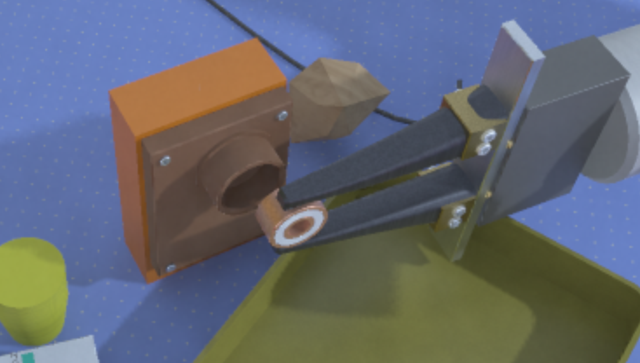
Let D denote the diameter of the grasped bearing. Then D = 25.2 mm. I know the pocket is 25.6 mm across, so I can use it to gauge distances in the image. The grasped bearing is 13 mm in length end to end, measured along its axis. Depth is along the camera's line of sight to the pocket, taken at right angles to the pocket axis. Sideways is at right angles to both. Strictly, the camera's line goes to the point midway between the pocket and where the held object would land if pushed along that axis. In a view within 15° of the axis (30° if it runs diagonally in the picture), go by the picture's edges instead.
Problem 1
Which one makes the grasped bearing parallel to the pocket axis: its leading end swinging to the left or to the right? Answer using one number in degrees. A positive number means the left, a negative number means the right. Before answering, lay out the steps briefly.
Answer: Leading end at (284, 203)
10 mm back along its center line: (296, 222)
If it were straight, that would be at (297, 222)
The difference has a component of 1.3 px to the left
At about 2.58 px/mm, that's 1.3 / 2.58 = 0.5 mm
Its rear end leans asin(0.5 / 10) = 3° that way, so its leading end points to the right
Final answer: 3
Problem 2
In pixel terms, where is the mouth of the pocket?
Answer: (252, 188)
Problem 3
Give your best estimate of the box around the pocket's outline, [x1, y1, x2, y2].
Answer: [223, 166, 280, 210]
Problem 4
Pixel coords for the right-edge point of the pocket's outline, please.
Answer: (278, 170)
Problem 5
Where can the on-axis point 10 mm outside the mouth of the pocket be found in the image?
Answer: (264, 206)
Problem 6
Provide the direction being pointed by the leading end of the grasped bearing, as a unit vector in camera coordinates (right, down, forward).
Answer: [-0.40, -0.71, 0.57]
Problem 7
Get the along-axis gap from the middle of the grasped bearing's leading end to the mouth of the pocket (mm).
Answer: 12.2
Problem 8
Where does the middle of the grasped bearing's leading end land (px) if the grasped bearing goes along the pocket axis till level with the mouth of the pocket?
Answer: (269, 181)
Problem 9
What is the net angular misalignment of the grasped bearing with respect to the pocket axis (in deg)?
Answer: 3
